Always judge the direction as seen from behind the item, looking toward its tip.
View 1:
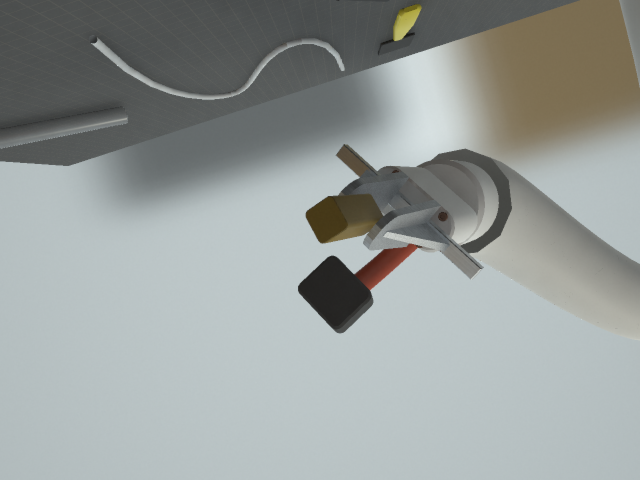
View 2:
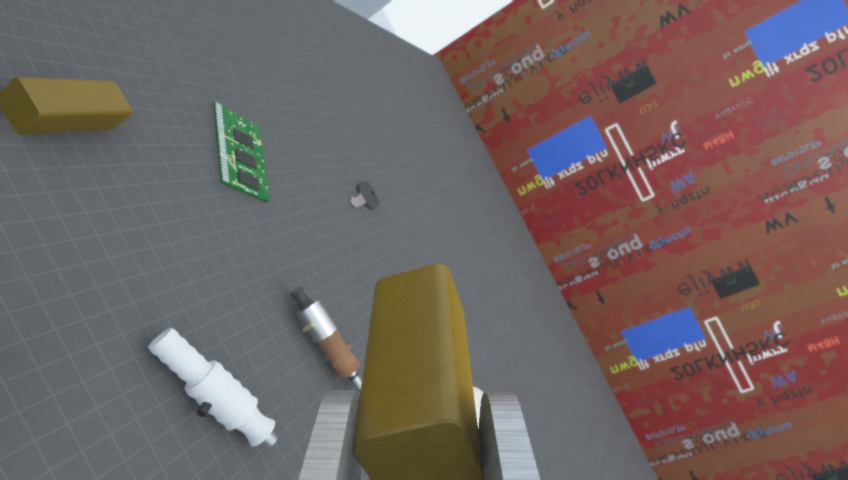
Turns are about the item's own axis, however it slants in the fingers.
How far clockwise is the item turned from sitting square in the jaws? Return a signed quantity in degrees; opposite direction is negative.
-18
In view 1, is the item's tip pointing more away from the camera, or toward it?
Toward
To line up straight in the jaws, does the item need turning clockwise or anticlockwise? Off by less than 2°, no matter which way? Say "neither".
Clockwise
